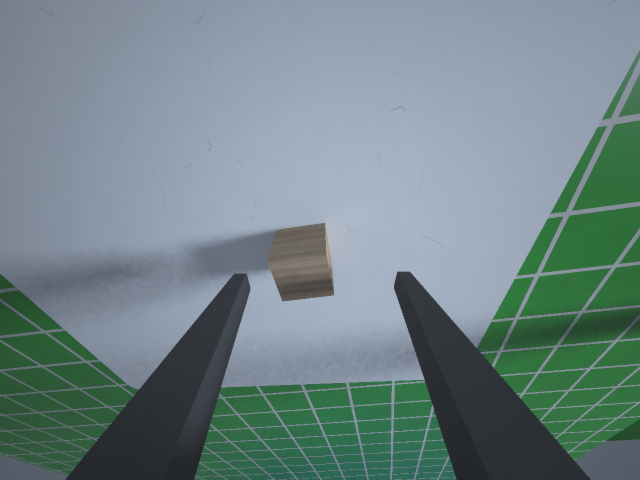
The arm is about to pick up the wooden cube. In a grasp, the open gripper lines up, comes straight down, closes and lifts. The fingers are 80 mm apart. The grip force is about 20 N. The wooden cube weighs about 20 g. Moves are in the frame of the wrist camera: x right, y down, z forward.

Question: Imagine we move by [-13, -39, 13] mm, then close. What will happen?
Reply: The fingers miss it, and close on air.
